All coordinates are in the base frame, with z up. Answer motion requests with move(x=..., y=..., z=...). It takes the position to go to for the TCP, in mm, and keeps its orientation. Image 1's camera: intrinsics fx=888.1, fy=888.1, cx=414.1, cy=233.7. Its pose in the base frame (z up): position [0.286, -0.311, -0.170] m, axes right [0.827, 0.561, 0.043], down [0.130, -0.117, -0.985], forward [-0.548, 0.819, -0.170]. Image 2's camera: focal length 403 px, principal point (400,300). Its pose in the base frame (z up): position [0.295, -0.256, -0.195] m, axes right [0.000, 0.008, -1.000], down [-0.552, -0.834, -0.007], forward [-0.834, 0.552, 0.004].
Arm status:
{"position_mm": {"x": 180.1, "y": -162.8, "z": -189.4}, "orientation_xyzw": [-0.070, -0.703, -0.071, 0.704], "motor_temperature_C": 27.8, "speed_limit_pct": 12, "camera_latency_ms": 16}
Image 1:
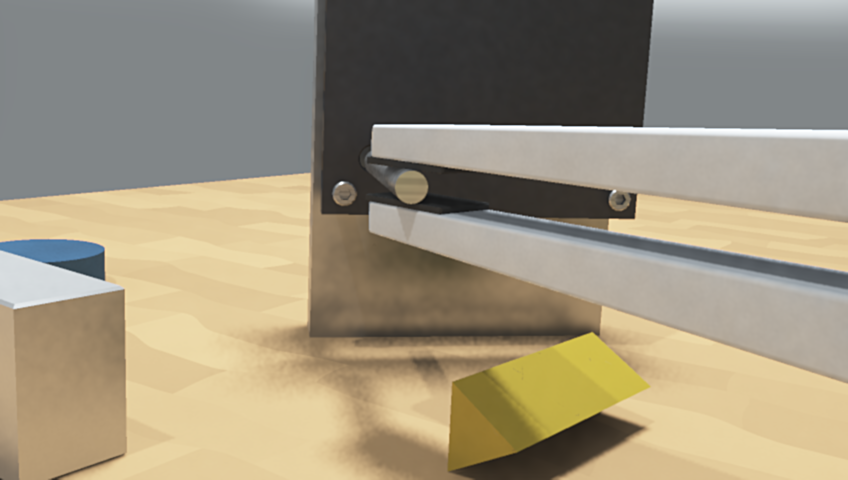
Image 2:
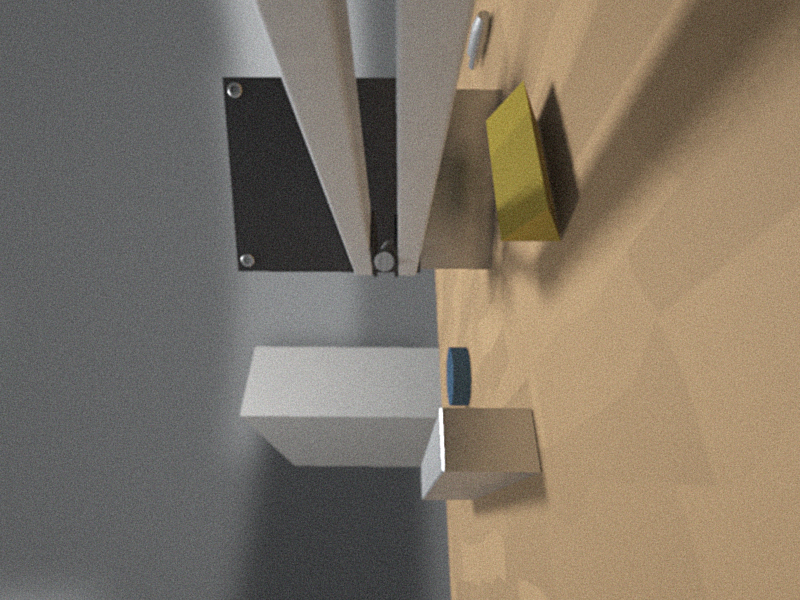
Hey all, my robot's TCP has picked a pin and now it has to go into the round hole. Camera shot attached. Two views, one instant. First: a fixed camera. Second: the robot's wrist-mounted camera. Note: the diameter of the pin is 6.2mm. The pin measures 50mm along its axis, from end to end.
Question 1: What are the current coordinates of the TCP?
{"x": 180.1, "y": -162.8, "z": -189.4}
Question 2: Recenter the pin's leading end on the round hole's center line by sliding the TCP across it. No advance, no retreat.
move(x=180.1, y=-162.8, z=-189.4)
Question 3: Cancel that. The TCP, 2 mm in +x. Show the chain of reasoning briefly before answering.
Now at {"x": 180.1, "y": -162.8, "z": -189.4}
Move by {"x": 2.0, "y": 0.0, "z": 0.0}
x: 180.1 + 2.0 = 182.1
y: -162.8 + 0.0 = -162.8
z: -189.4 + 0.0 = -189.4
Final answer: move(x=182.1, y=-162.8, z=-189.4)
